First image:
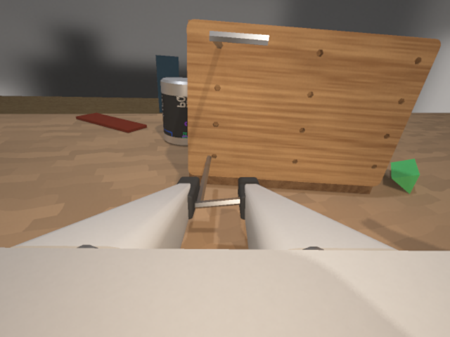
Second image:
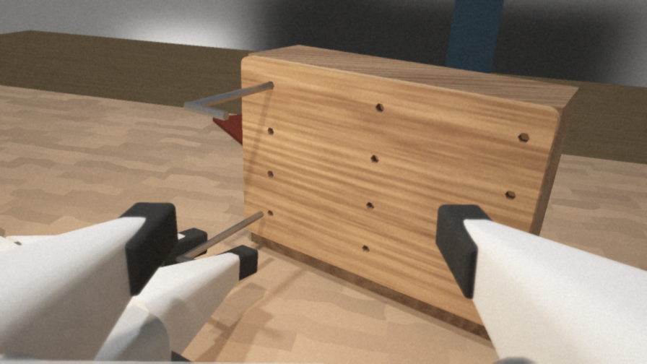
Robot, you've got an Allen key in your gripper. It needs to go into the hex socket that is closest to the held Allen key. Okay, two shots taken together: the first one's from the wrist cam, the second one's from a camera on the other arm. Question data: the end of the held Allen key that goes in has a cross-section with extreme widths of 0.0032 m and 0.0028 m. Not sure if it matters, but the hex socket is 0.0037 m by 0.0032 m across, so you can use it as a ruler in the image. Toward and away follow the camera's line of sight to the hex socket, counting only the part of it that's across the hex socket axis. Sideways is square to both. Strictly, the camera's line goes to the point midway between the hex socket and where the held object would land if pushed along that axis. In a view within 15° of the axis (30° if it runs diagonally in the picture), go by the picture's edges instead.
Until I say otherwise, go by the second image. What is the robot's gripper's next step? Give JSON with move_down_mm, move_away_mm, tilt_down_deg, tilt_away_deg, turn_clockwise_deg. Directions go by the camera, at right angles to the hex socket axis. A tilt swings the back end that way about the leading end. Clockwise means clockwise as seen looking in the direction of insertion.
{"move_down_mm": 2.1, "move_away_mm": -2.0, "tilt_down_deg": 0, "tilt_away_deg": 0, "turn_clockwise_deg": 11}
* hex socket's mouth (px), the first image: (214, 156)
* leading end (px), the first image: (209, 157)
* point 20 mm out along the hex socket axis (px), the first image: (212, 170)
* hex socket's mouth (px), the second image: (270, 213)
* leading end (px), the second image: (261, 213)
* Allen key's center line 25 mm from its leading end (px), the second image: (224, 235)
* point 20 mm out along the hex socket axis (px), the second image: (242, 230)
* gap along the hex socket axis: 2.8 mm
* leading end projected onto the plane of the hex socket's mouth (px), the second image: (265, 211)
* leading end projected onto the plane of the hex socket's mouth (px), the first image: (209, 155)
